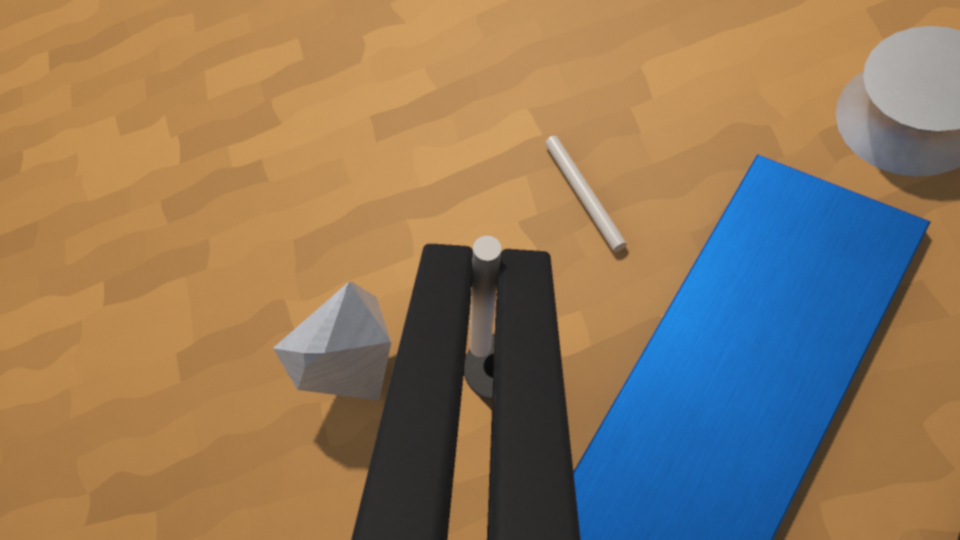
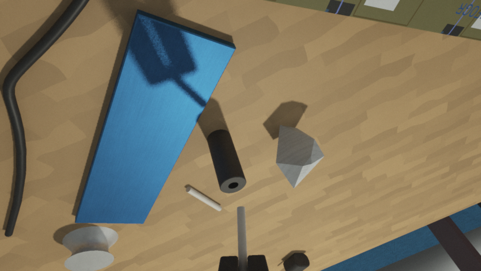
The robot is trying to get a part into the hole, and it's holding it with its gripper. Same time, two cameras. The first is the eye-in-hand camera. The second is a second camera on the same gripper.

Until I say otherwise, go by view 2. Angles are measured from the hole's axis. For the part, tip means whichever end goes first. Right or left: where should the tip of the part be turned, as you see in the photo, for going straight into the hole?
left
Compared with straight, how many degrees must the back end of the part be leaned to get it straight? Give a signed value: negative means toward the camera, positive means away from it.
-3°
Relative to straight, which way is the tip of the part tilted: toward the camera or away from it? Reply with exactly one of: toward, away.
toward
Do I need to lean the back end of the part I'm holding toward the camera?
Yes.
